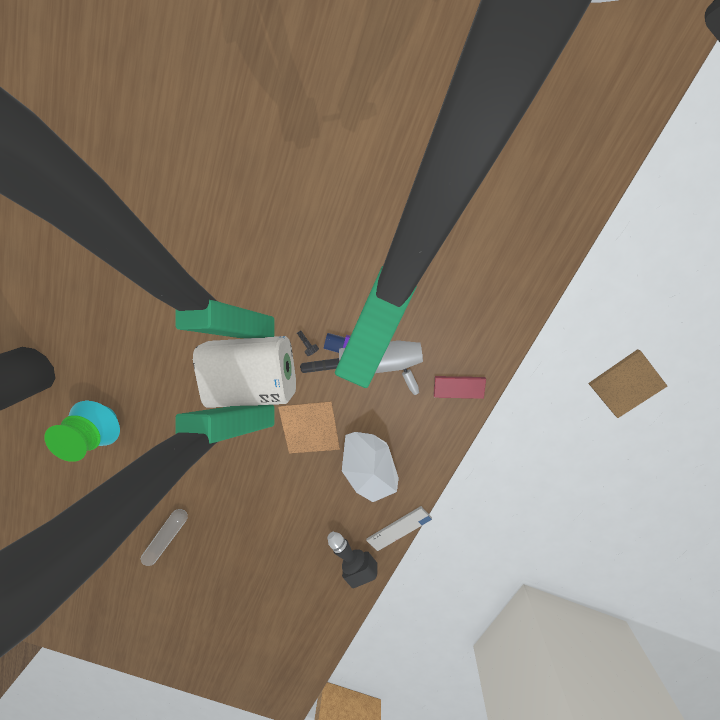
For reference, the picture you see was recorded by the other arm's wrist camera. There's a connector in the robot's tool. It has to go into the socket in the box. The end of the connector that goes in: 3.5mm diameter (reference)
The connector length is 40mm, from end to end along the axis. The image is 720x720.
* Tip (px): (301, 368)
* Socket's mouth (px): (287, 366)
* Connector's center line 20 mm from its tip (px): (359, 360)
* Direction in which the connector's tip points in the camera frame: [-0.99, 0.13, 0.11]
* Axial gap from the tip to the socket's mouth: 4 mm
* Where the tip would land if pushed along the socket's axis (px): (289, 368)
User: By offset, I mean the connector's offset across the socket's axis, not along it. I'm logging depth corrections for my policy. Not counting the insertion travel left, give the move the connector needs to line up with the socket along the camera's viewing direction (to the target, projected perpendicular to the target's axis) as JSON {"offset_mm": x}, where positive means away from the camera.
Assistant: {"offset_mm": -2}
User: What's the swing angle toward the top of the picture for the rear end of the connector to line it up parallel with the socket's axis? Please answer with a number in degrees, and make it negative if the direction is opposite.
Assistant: -4
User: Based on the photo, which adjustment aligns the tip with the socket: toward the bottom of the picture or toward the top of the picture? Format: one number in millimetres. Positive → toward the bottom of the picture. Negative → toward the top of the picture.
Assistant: -1
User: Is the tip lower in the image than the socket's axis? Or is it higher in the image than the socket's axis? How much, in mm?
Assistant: 1 mm lower
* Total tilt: 4°
